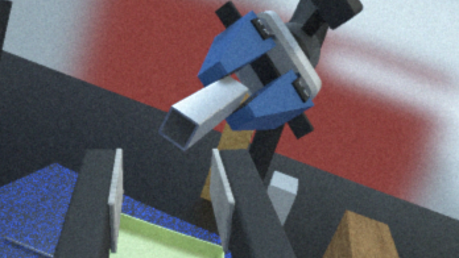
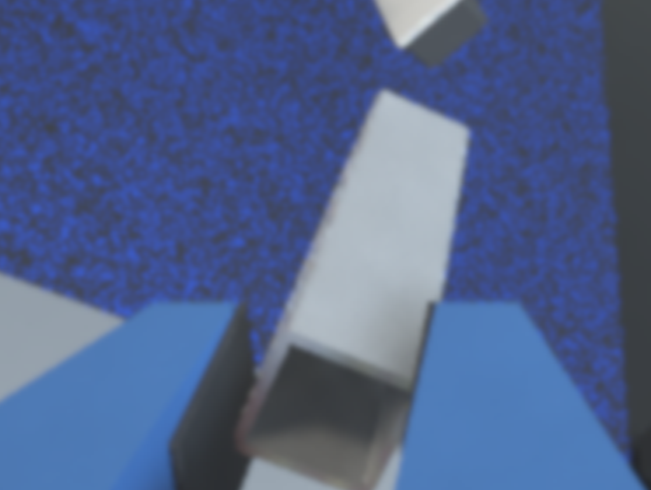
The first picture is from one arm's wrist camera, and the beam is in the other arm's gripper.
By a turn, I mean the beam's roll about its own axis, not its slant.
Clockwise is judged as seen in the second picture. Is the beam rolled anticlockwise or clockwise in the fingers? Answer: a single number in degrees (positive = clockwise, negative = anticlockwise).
26
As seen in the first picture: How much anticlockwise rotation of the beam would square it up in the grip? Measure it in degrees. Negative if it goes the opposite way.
-26
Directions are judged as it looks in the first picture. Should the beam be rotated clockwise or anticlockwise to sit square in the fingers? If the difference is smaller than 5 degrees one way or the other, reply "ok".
clockwise
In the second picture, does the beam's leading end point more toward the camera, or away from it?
away
